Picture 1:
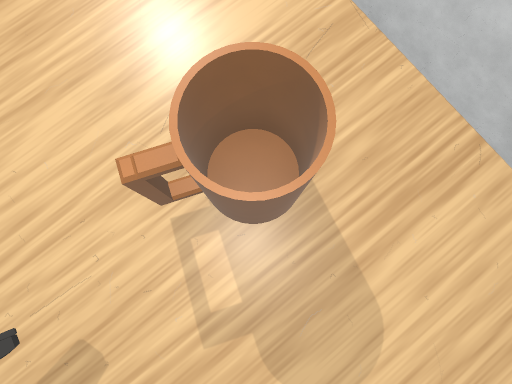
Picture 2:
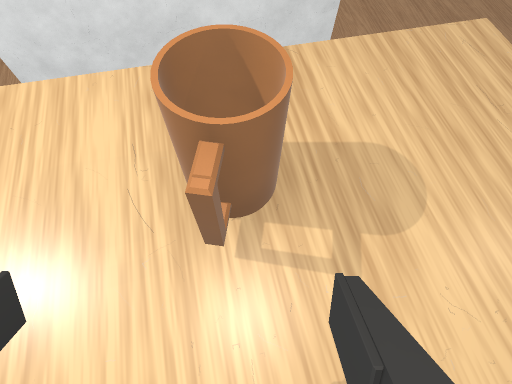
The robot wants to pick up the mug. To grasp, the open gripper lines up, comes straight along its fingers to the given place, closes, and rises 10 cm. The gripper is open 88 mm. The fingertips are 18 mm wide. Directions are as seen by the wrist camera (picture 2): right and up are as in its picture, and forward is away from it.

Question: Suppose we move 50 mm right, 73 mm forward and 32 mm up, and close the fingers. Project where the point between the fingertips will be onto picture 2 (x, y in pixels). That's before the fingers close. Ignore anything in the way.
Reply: (308, 188)

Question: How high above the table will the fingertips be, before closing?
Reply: 67 mm

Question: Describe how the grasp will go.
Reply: A finger hits the mug on the way in.

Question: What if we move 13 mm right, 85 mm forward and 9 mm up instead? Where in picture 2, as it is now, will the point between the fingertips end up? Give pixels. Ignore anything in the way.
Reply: (238, 229)

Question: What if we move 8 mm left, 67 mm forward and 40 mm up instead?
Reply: (195, 171)

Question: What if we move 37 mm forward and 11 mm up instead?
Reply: (200, 237)

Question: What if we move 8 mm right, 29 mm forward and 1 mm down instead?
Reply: (217, 273)

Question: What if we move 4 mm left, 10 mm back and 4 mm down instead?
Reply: (152, 324)

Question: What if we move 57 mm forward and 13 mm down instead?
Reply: (208, 284)
